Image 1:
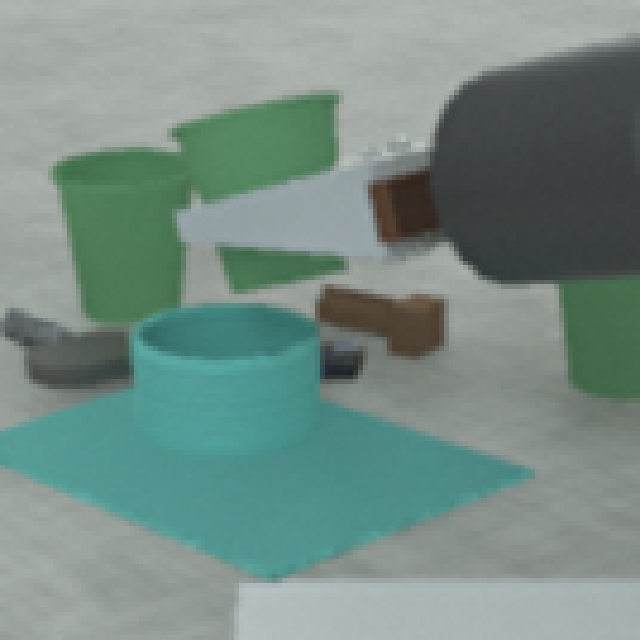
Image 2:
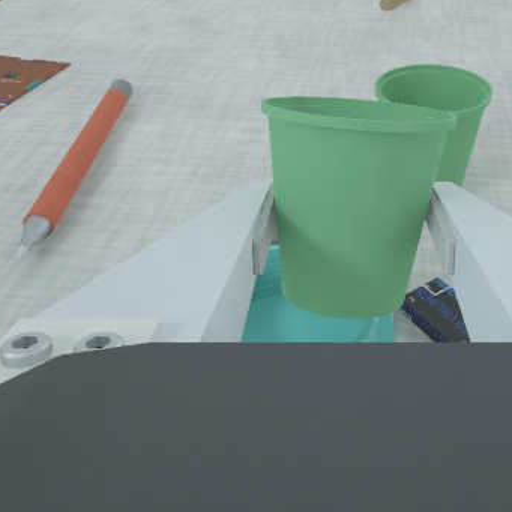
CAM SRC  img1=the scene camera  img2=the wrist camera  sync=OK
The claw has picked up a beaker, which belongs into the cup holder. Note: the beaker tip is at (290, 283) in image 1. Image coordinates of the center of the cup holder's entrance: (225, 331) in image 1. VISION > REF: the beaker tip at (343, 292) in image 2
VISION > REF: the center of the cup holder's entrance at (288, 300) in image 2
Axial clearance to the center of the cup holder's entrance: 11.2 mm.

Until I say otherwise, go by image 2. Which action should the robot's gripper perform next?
Tilt the beaker's top 6° to the left and 20° toward the viewer, pivoting on its tip. Shift the beaker 13.6 mm to the left and 9.8 mm away from the viewer. Then slide it straight in.
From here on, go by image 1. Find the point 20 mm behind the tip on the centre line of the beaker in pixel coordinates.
(273, 205)
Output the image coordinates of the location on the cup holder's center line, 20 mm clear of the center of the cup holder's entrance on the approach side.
(222, 255)
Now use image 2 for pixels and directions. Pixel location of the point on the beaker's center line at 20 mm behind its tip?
(349, 211)
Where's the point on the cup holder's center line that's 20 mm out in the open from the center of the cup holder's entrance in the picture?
(284, 239)
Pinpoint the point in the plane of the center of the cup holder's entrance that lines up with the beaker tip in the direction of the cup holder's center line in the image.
(342, 325)
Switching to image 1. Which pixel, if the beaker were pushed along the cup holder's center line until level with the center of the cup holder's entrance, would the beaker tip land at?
(291, 325)
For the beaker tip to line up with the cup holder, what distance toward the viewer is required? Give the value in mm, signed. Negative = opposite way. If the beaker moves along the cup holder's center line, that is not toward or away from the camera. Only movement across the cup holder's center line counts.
2.9
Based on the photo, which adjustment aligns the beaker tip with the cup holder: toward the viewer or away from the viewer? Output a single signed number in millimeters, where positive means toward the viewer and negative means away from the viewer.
2.9
